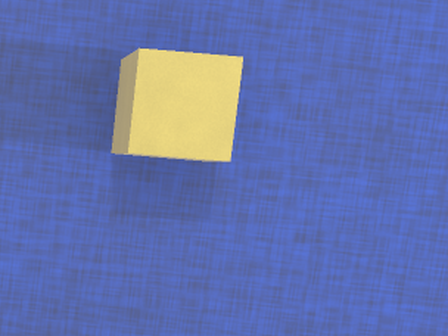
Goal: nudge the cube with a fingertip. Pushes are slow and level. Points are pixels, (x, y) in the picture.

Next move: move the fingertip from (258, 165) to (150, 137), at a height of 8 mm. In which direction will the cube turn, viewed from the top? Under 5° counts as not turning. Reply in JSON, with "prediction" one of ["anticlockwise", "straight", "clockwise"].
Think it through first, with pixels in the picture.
In the picture, it goes mostly left.
The center of mass is at (173, 108). Projected to the push's height, it's at (166, 109).
The push's line passes below the center of mass.
Pushing left, below the center of mass, turns it clockwise.
Answer: {"prediction": "clockwise"}
